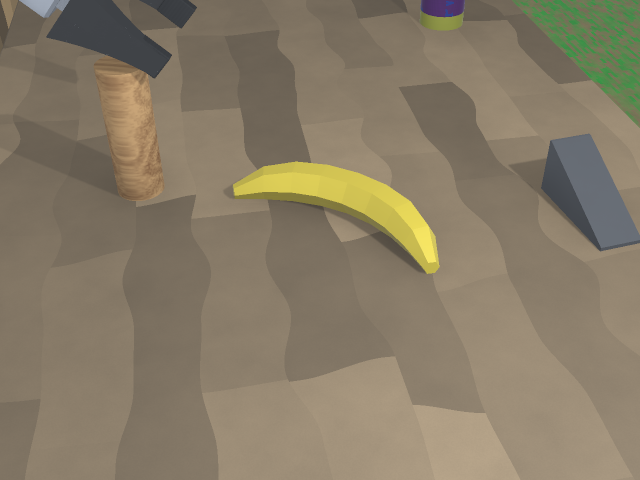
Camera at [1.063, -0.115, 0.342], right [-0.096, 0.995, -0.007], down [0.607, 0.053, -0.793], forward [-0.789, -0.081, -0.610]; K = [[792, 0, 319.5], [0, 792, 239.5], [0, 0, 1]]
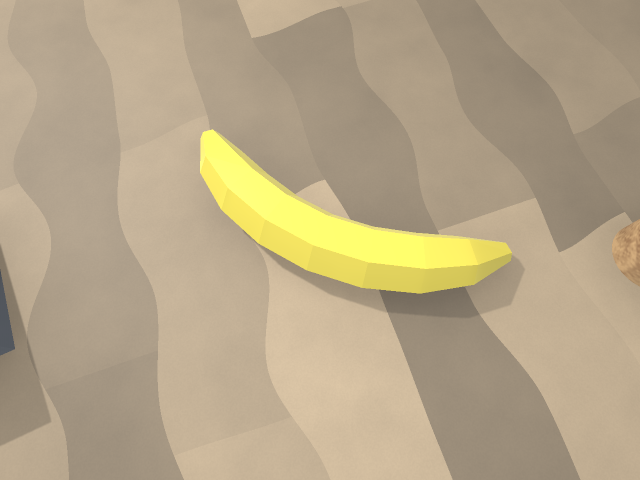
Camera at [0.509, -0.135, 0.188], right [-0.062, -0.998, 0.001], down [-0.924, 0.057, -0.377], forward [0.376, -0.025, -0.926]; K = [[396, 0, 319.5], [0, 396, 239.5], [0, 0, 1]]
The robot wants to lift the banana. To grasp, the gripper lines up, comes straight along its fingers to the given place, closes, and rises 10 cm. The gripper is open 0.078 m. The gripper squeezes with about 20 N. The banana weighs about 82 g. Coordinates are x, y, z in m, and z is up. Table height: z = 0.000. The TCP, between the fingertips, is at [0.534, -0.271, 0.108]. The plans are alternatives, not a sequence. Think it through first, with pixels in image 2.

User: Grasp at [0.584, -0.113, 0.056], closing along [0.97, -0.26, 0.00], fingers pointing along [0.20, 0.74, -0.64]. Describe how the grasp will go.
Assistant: Open fingertips: [218, 289] and [273, 110]
Their height above the table: 0.056 m
Way in: clear.
Between the pads: nothing. They close 0.030 m to the side of it.
Answer: The fingers miss it, and close on air.

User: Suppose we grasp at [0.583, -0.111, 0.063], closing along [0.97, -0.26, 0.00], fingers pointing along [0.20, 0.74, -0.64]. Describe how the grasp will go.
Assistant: Open fingertips: [207, 286] and [267, 100]
Their height above the table: 0.063 m
Way in: clear.
Between the pads: nothing. They close 0.038 m to the side of it.
Answer: The fingers miss it, and close on air.
